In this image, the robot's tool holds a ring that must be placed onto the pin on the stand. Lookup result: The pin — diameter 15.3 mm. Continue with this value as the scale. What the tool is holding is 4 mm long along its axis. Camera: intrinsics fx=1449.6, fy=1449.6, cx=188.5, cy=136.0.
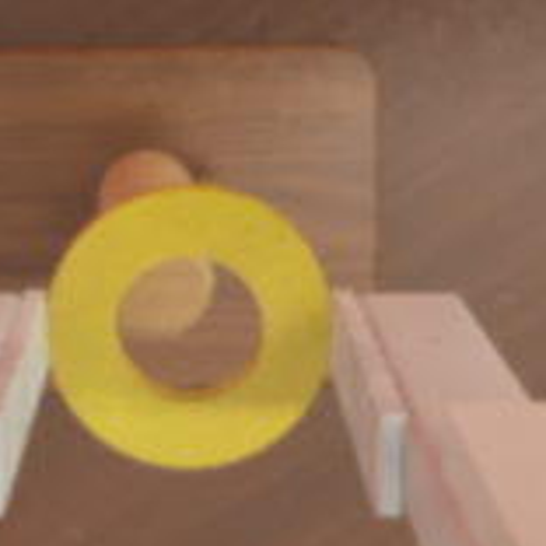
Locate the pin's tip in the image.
[152, 283]

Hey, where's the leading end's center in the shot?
[188, 319]

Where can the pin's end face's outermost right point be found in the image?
[201, 283]

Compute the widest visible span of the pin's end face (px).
97 px

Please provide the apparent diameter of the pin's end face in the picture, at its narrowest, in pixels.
94 px

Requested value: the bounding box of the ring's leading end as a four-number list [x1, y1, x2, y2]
[50, 183, 327, 452]

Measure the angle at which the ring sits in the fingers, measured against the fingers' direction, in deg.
0°

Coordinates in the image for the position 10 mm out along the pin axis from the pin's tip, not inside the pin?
[154, 305]

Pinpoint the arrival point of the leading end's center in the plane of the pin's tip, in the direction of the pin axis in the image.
[183, 285]

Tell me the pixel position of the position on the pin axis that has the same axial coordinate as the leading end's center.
[155, 317]
